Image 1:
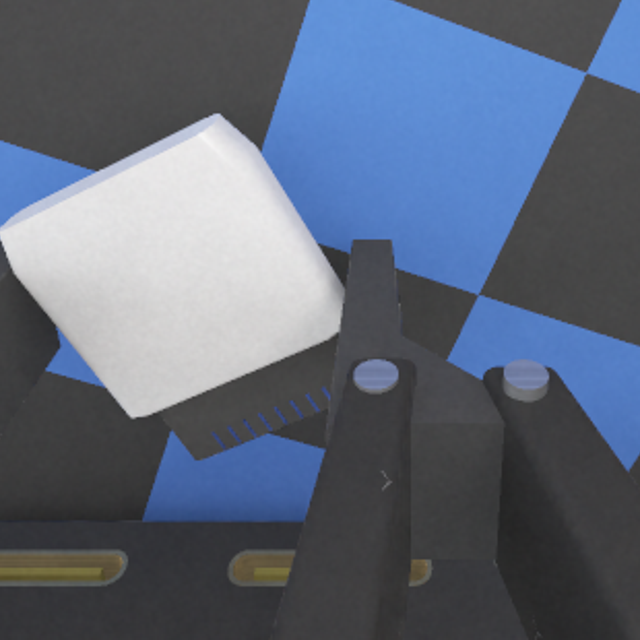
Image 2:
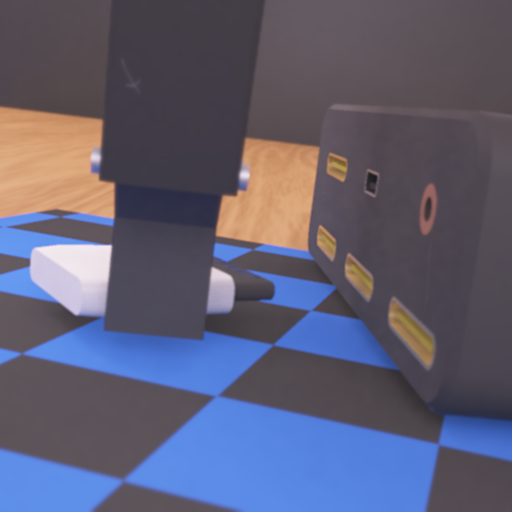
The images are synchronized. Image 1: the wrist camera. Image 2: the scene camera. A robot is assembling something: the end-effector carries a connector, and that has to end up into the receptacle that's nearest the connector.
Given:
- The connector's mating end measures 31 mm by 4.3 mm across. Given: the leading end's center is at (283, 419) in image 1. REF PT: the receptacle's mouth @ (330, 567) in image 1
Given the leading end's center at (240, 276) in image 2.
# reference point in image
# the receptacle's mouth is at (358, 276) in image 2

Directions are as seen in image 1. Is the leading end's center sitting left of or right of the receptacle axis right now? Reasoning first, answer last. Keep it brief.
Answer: Leading end at (283, 419), receptacle at (330, 567)
Gap along the axis ≈ 29.3 mm
Pushed straight in, it lands at (295, 556)
Its miss has a component of 34.2 px left
Scale that way ≈ 6.2 px/mm
Offset = 34.2 / 6.2 = 5.5 mm
So: left
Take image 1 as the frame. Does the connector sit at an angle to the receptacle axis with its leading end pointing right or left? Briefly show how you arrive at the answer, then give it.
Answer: Leading end at (283, 419)
30 mm back along its center line: (172, 263)
If it were straight, that would be at (268, 245)
The difference has a component of 99.3 px left
At about 7.59 px/mm, that's 99.3 / 7.59 = 13.1 mm
Its tail end leans asin(13.1 / 30) = 26° that way, so its leading end points right
So: right
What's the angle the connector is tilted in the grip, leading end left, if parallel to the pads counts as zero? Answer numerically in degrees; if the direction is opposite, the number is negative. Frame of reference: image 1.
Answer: -27
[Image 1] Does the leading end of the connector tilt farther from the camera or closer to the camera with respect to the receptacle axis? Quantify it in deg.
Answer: closer, 6°
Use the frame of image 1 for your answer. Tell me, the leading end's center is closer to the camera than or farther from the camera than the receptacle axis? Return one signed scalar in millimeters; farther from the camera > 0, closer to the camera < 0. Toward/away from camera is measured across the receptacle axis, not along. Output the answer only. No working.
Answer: 3.0
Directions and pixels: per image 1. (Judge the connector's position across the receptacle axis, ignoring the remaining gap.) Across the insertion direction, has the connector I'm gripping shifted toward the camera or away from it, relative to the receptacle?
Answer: It has shifted away from the camera.
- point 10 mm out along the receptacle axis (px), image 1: (327, 523)
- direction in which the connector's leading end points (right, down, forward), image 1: [0.45, 0.83, 0.34]
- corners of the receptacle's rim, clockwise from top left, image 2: (347, 254), (372, 279), (369, 300), (345, 273)
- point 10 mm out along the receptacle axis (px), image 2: (318, 271)
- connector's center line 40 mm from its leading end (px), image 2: (78, 279)
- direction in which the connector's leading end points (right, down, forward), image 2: [0.85, 0.01, 0.53]
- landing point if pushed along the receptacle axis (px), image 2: (361, 289)
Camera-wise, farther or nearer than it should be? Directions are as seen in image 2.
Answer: Nearer
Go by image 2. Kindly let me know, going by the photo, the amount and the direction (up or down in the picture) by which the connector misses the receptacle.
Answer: Down, 3.1 mm
